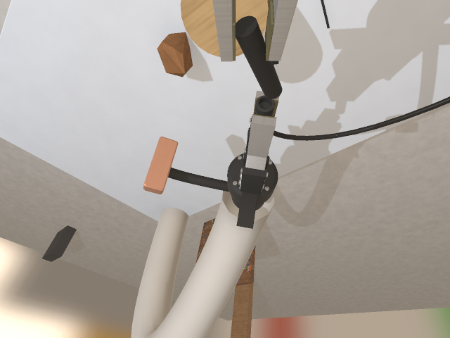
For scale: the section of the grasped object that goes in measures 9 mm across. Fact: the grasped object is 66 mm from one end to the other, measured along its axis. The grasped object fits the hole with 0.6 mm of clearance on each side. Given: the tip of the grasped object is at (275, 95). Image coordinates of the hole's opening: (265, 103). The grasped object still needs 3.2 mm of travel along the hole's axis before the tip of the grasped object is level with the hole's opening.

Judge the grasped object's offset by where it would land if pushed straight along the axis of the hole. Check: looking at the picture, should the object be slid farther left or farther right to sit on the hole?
Farther left
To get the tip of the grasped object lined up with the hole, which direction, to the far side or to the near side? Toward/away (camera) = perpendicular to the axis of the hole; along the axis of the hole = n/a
near side
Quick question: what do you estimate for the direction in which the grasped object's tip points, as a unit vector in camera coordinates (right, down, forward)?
[0.39, 0.31, 0.86]
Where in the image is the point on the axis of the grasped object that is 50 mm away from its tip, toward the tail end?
(254, 48)
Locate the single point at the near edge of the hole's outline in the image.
(263, 109)
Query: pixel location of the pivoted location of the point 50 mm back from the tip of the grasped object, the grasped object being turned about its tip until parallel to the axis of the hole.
(288, 43)
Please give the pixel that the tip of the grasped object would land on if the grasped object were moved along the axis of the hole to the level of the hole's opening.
(274, 98)
